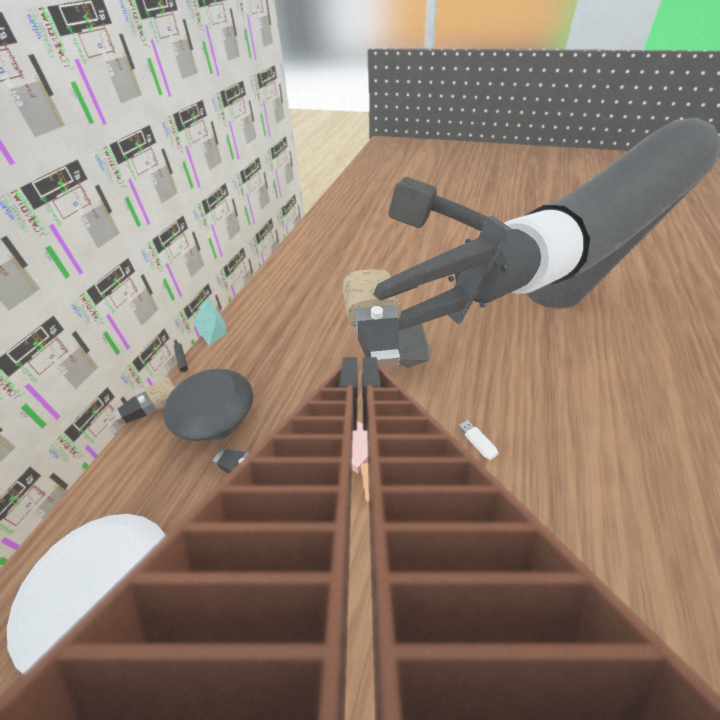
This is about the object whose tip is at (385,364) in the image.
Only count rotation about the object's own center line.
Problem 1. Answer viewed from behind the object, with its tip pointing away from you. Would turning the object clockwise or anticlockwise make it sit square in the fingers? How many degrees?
12° anticlockwise
